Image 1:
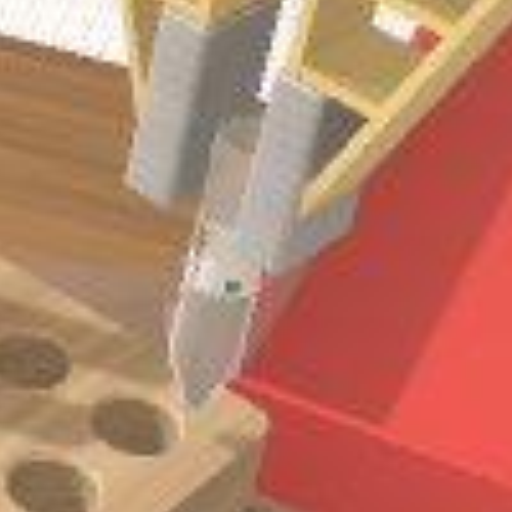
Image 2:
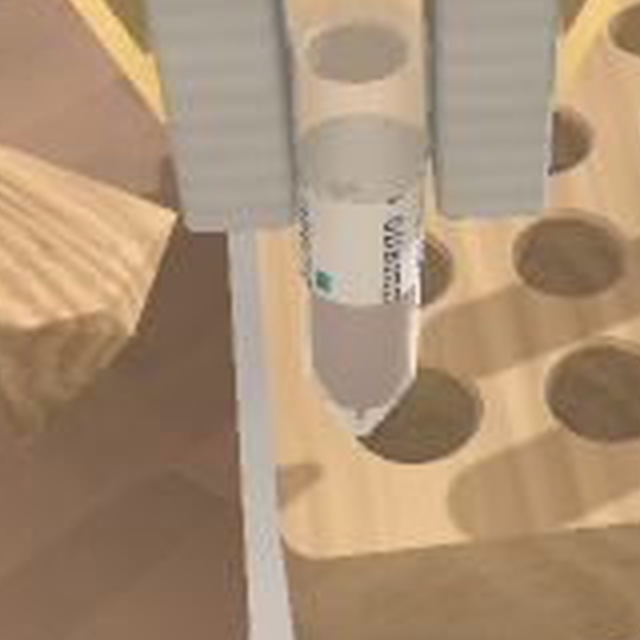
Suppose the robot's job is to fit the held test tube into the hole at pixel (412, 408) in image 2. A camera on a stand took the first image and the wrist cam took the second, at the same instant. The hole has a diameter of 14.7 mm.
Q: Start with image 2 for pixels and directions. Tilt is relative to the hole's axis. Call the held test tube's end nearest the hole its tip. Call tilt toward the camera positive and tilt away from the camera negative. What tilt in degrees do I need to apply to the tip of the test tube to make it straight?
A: +2°
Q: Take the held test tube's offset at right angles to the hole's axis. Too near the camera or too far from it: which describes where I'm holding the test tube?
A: Too near the camera.
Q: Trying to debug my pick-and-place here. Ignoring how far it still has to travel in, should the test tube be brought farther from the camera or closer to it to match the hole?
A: Farther
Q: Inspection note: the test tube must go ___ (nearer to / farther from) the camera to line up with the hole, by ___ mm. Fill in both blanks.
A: Farther from, 5.8 mm
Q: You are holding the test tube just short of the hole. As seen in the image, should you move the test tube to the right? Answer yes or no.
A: Yes
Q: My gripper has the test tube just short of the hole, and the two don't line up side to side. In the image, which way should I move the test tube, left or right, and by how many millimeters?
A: Right, 6.0 mm
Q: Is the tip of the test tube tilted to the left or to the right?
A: The tip is tilted to the left.
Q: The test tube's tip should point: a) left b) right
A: b
